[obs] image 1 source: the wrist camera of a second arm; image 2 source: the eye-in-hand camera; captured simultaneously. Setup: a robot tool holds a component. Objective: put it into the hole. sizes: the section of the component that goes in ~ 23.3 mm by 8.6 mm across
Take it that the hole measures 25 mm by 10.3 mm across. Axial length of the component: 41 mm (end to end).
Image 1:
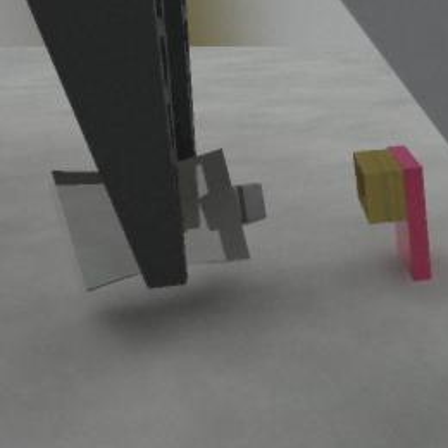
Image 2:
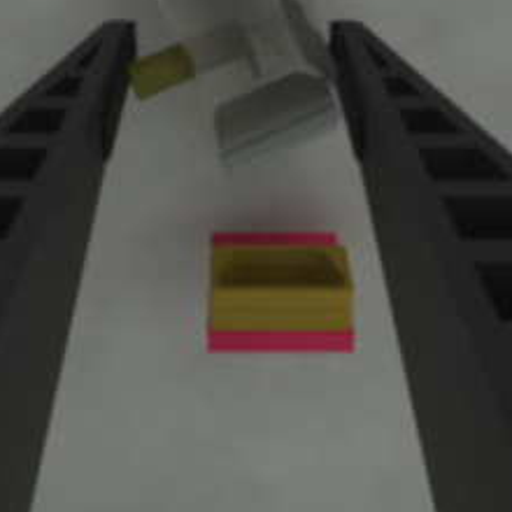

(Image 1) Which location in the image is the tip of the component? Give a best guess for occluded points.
[254, 204]
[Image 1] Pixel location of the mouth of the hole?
[360, 186]
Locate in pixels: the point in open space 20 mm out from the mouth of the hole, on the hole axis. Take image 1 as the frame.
[279, 194]
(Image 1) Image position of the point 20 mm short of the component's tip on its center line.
[168, 218]
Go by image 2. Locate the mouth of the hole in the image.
[279, 266]
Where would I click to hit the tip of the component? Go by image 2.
[279, 143]
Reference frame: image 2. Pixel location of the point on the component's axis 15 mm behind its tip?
[256, 74]
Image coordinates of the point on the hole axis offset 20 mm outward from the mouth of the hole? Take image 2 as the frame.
[281, 177]
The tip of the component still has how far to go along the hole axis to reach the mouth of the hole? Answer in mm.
26 mm
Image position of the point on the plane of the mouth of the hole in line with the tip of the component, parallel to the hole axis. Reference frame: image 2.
[277, 260]
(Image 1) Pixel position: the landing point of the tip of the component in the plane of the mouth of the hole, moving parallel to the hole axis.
[361, 194]
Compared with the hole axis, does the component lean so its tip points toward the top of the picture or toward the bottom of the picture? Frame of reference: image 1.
up
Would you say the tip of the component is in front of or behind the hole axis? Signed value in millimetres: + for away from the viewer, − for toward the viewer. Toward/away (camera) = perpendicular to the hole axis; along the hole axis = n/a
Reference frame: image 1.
0
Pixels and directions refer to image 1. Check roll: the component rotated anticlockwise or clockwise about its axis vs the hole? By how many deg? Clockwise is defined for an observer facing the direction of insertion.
18° anticlockwise
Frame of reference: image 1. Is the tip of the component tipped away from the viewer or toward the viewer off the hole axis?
away
